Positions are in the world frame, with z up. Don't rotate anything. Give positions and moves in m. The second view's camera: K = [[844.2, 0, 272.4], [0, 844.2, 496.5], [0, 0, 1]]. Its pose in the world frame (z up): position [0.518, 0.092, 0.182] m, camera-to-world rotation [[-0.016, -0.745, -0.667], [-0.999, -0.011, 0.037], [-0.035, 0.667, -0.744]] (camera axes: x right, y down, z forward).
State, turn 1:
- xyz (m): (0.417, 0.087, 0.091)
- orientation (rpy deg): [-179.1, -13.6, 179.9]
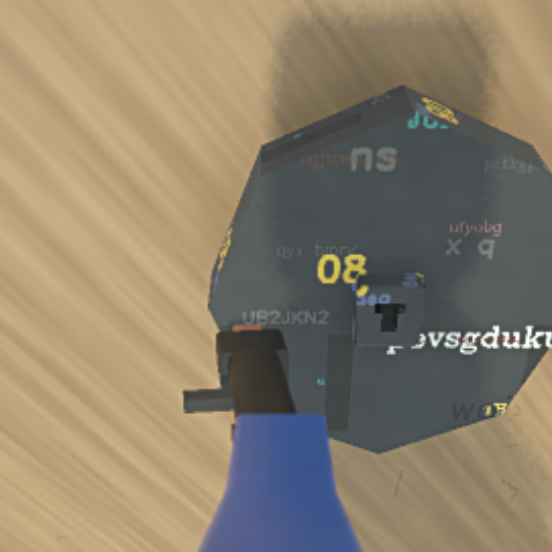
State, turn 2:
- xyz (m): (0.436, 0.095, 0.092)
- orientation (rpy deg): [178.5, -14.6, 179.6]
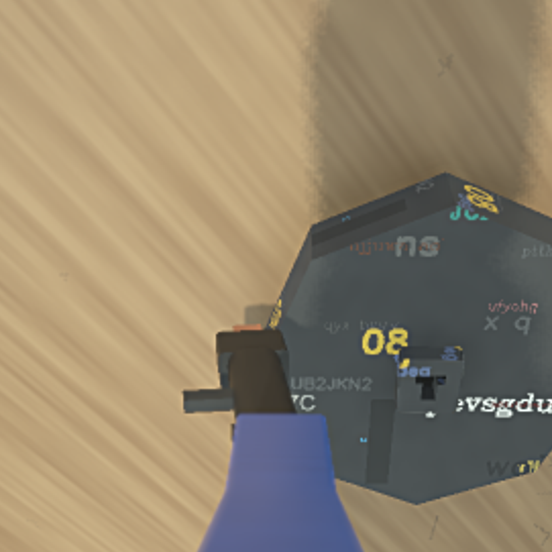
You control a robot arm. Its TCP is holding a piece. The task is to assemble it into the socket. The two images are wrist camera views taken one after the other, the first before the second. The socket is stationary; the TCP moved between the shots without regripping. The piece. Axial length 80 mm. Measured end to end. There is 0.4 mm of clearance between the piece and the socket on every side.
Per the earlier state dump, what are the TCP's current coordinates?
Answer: (0.436, 0.095, 0.092)
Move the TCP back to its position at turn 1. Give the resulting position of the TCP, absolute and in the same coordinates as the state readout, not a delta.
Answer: (0.417, 0.087, 0.091)
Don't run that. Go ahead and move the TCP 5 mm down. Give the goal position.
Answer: (0.436, 0.095, 0.087)
